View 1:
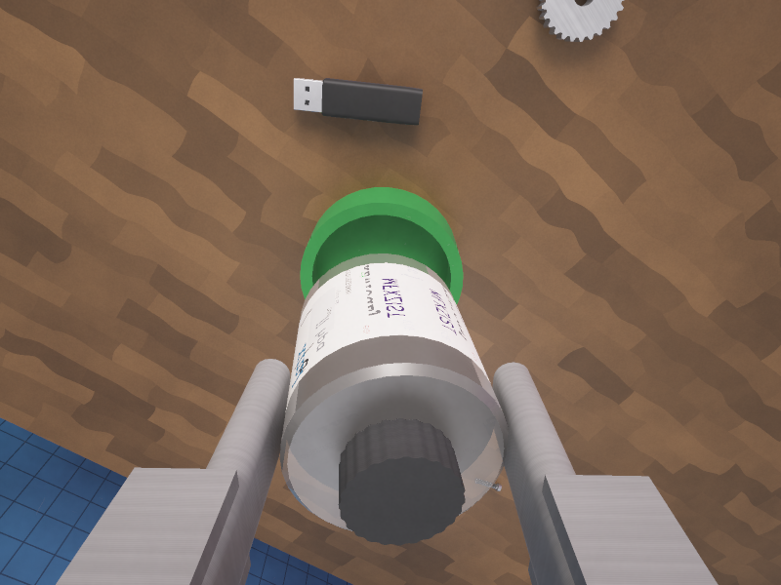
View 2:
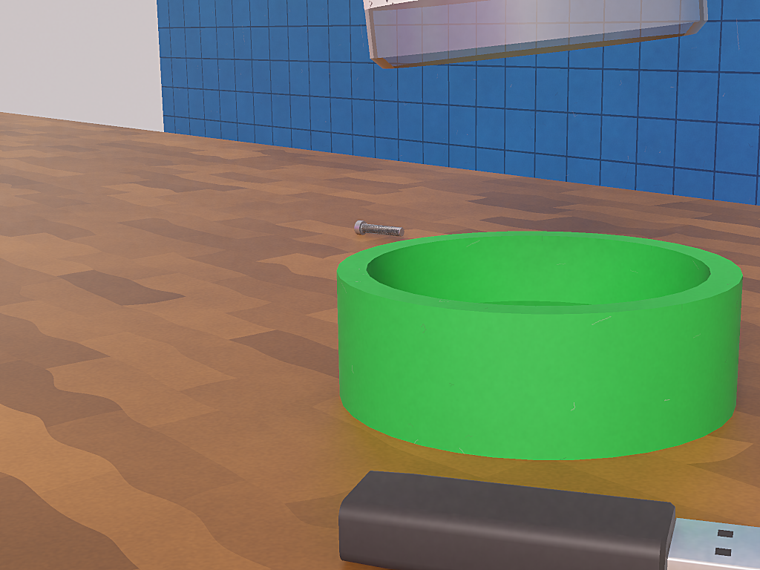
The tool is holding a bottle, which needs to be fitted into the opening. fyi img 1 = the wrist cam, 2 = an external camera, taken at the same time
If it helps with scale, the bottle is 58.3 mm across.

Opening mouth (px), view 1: (381, 281)
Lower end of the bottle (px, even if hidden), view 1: (379, 323)
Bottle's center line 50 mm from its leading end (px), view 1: (390, 413)
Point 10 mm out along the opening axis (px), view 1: (380, 291)
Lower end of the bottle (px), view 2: (536, 50)
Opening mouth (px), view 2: (535, 265)
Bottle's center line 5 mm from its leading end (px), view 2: (534, 21)
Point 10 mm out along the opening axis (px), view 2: (536, 212)
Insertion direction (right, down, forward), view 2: [0.02, 0.98, 0.22]
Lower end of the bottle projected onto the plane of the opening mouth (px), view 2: (533, 267)
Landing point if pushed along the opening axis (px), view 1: (381, 278)
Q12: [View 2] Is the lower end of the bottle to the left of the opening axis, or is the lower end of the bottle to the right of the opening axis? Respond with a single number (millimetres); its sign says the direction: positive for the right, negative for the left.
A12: -0.3
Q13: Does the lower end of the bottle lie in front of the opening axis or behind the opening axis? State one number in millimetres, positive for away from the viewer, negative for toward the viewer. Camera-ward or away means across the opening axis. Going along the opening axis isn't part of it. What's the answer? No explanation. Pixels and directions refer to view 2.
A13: -1.6
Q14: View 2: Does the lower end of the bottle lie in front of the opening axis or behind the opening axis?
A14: In front
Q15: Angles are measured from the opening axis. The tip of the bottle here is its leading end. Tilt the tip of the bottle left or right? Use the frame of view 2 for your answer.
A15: Left
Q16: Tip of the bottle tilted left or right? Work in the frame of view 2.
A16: Right
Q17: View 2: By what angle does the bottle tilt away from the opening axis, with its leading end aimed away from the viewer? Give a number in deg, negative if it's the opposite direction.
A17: -0.4
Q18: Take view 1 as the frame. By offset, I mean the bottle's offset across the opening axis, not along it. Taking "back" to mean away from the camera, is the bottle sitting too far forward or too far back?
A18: too far forward
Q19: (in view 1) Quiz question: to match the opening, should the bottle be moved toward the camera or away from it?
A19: Away from it
